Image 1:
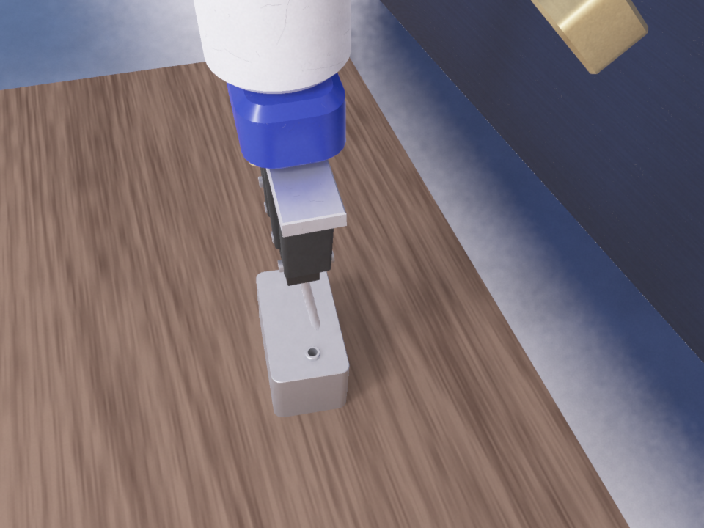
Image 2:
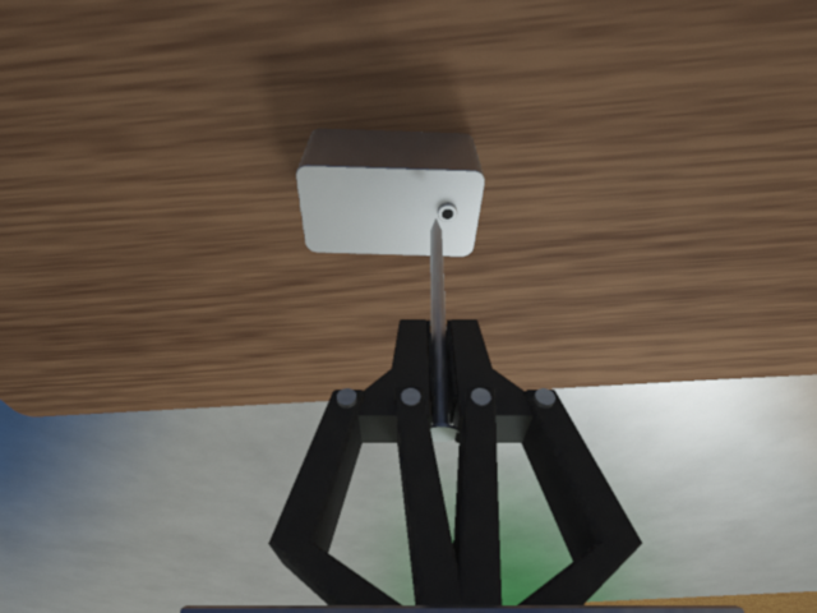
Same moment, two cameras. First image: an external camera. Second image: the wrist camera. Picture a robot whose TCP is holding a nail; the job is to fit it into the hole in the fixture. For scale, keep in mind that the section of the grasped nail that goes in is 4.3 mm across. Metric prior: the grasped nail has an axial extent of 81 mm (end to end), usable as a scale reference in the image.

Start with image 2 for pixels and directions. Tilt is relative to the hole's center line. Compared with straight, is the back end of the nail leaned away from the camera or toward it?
Away from the camera
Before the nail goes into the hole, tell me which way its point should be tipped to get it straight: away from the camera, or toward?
Away
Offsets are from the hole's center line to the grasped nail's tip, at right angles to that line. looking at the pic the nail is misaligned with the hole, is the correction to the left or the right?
to the right
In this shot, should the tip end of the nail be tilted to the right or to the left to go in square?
It should be tilted to the left.
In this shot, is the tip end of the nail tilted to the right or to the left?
It's tilted to the right.
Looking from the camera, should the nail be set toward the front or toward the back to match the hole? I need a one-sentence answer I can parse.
It should be set toward the back.
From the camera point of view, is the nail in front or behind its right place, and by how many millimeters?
In front, 4.3 mm
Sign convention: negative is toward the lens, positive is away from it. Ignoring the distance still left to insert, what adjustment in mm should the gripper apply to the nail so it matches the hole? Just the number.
4.3
